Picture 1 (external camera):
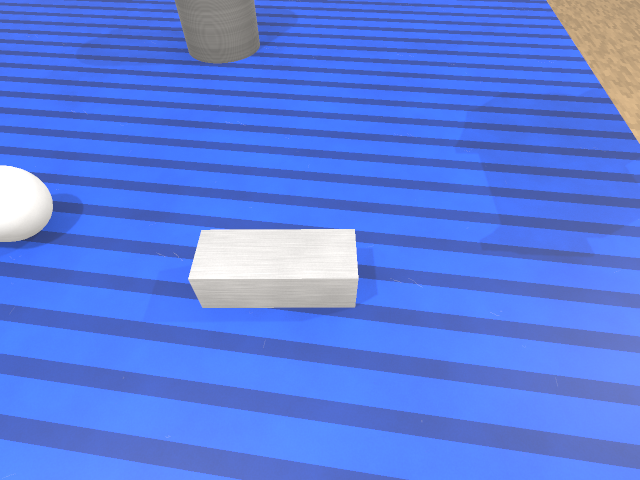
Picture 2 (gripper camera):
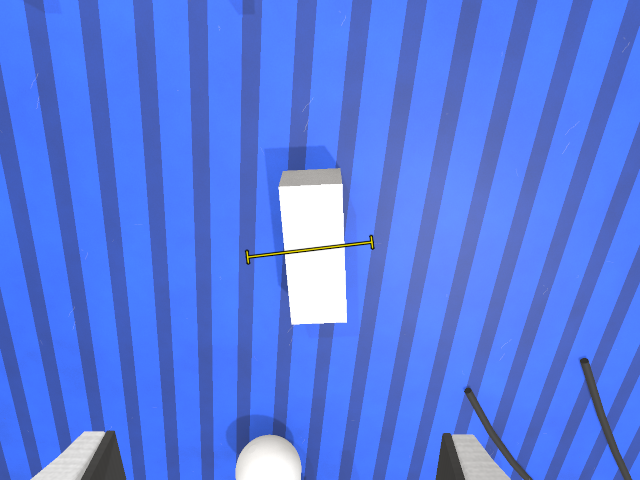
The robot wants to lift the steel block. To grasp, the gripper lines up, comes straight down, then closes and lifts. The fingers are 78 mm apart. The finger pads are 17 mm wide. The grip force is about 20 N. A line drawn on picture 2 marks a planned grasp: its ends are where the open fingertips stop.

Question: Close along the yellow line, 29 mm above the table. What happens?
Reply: It's held firmly, and lifts cleanly.
